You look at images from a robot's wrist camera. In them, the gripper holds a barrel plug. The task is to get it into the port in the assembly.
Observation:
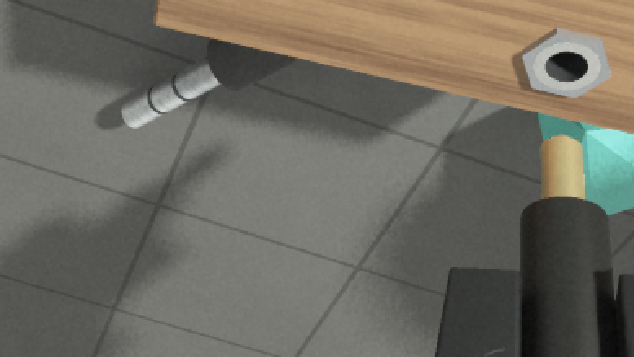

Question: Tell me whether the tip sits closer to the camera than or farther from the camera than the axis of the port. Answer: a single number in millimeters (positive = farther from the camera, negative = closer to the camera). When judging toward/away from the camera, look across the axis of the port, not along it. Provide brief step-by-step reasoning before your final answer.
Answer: Tip at [561, 143], port at [566, 66]
Gap along the axis ≈ 11.5 mm
Pushed straight in, it lands at [557, 79]
Its miss has a component of 12.3 px farther from the camera
Scale that way ≈ 4.95 px/mm
Offset = 12.3 / 4.95 = 2.5 mm
Answer: 2.5
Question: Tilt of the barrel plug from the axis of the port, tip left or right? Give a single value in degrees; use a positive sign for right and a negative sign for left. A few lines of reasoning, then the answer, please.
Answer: Tip at [561, 143]
20 mm back along its center line: [566, 291]
If it were straight, that would be at [568, 281]
The difference has a component of 2.2 px left
At about 8.7 px/mm, that's 2.2 / 8.7 = 0.3 mm
Its rear end leans asin(0.3 / 20) = 1° that way, so its tip points right
Answer: 1
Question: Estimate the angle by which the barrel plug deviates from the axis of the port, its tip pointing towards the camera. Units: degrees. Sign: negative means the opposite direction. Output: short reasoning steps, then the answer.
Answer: If it were straight, the barrel plug would be seen about 50° from end-on
It's seen about 56° from end-on
Its rear end leans 56 - 50 = 6° farther from the camera, so its tip points closer to the camera
Answer: 6
